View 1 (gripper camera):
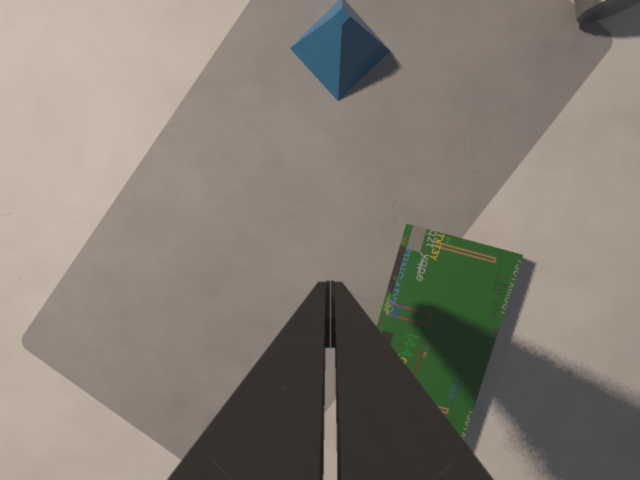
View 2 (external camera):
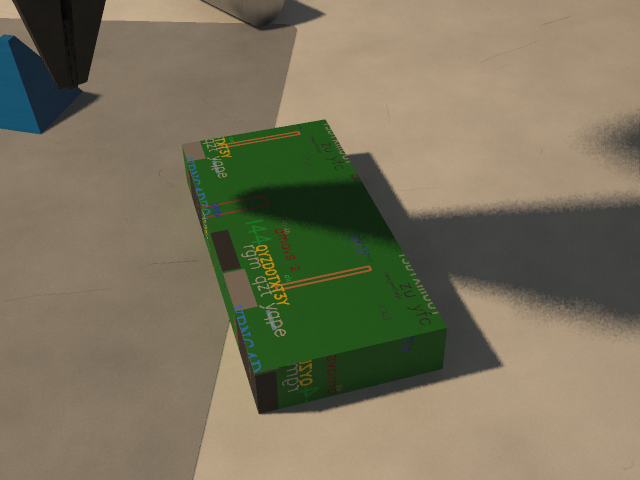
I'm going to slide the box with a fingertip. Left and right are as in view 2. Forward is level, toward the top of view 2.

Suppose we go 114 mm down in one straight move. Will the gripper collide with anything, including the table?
Yes.
